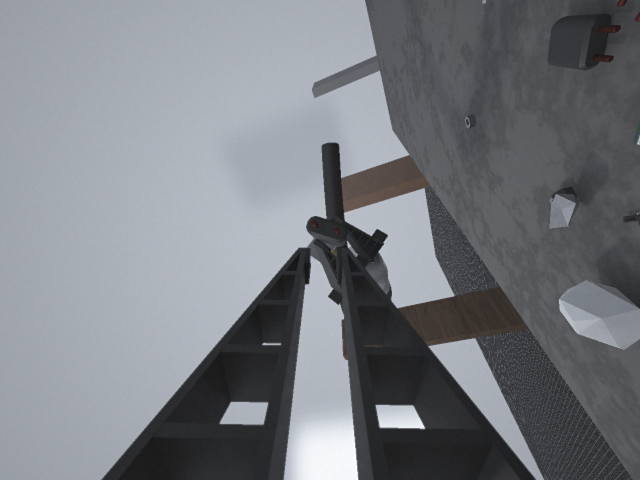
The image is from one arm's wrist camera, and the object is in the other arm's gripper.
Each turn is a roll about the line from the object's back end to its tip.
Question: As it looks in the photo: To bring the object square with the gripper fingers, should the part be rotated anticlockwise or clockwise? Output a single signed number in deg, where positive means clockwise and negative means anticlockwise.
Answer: 18

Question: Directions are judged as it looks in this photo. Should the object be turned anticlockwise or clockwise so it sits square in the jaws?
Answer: Clockwise
